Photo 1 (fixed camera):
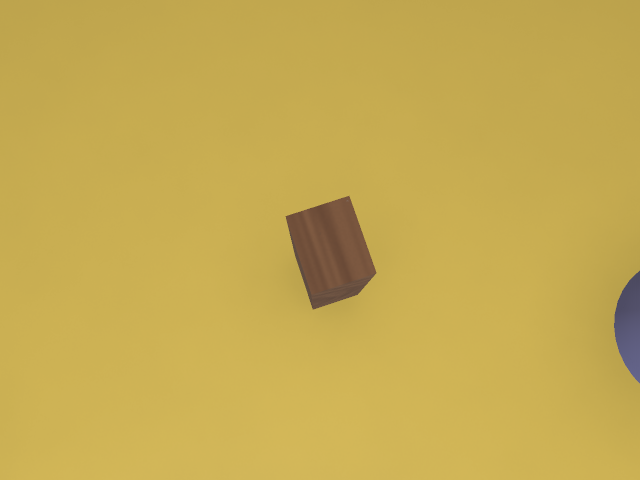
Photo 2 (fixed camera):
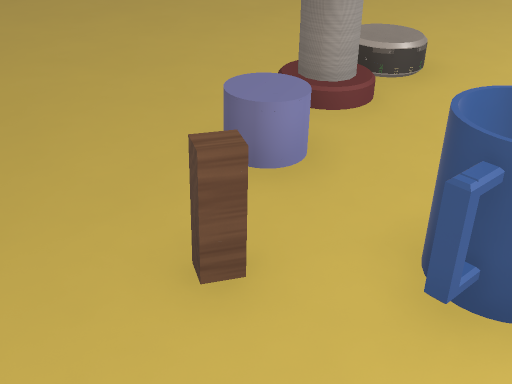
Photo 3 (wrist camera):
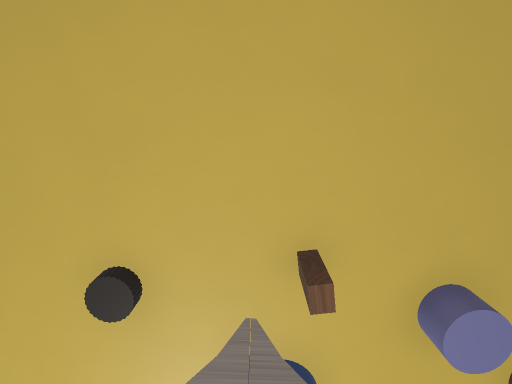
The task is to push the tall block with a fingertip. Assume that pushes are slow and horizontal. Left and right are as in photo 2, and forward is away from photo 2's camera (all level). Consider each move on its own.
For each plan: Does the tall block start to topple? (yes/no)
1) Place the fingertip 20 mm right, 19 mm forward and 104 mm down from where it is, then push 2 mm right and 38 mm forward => yes
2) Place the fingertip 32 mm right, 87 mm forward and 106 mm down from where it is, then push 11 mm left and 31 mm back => yes
